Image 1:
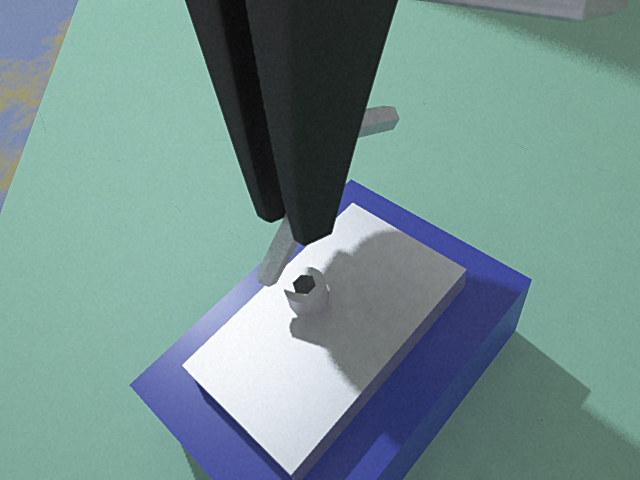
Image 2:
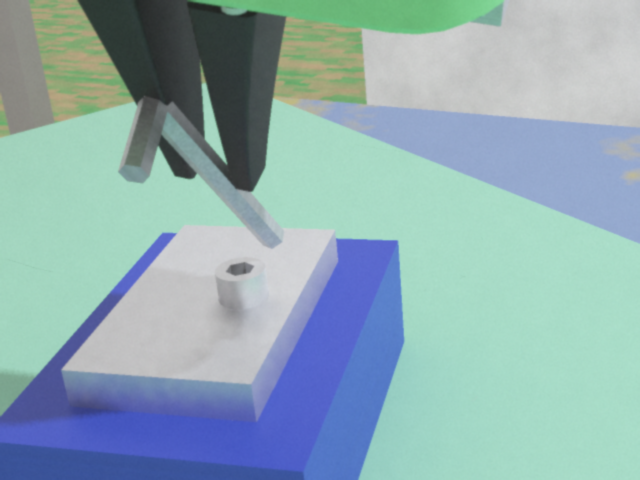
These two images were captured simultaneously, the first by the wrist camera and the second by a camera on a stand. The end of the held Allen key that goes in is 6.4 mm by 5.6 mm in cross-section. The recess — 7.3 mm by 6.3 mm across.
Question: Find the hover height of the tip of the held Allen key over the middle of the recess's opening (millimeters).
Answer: 4.7 mm
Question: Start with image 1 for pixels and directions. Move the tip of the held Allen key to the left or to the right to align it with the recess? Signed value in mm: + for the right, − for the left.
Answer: 9.7
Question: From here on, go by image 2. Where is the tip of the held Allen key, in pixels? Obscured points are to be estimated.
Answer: (274, 239)
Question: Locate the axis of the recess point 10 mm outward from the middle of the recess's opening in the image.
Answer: (234, 231)
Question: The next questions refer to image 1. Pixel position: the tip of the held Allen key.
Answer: (265, 279)
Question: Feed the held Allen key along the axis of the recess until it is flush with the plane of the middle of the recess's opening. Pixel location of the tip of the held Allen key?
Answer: (269, 288)
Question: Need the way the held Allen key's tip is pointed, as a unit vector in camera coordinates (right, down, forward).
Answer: [-0.40, 0.69, 0.60]
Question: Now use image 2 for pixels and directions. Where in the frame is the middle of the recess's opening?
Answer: (240, 268)
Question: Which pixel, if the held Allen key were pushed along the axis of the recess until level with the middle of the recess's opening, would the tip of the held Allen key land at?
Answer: (276, 256)
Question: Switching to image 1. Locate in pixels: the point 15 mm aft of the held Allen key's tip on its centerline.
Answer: (284, 243)
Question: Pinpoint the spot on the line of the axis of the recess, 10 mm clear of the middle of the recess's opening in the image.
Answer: (297, 264)
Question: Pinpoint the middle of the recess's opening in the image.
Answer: (304, 284)
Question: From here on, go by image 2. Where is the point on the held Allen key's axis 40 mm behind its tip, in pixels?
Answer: (186, 140)
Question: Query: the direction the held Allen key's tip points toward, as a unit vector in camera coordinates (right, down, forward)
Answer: [0.44, 0.54, 0.72]
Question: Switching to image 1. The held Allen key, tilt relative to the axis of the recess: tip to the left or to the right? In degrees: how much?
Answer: Left, 34 degrees
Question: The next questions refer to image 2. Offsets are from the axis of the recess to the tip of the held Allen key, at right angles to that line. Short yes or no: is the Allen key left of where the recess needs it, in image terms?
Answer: No
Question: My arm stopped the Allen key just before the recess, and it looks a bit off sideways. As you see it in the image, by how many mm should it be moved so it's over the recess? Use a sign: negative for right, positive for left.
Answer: +9.2 mm
